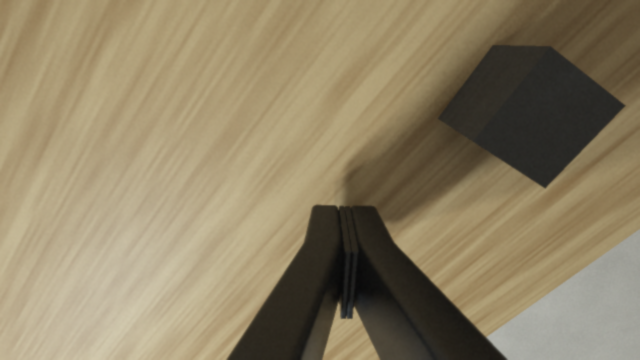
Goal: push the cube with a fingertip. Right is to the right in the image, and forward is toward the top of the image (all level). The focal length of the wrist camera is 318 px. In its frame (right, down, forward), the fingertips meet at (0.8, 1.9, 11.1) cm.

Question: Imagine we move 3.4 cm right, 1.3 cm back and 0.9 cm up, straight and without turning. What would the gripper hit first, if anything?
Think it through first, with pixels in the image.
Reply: Path of the gripper's tip: (342, 235) to (443, 281)
Height above the table: 1.1 cm to 2.0 cm
Nothing is in the way.
Answer: Nothing
